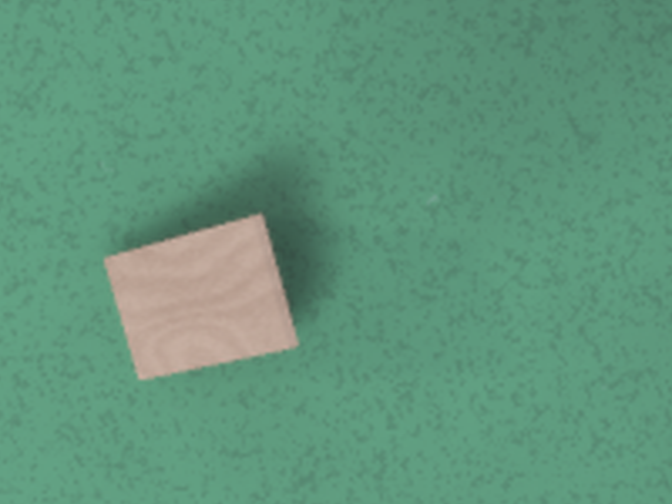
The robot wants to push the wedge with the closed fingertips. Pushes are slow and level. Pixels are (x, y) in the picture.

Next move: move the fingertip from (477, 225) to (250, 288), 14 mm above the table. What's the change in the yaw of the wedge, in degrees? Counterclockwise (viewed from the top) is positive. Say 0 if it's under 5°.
0

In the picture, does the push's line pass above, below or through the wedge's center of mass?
Through it

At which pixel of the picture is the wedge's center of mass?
(218, 293)

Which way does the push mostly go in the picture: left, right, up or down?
left
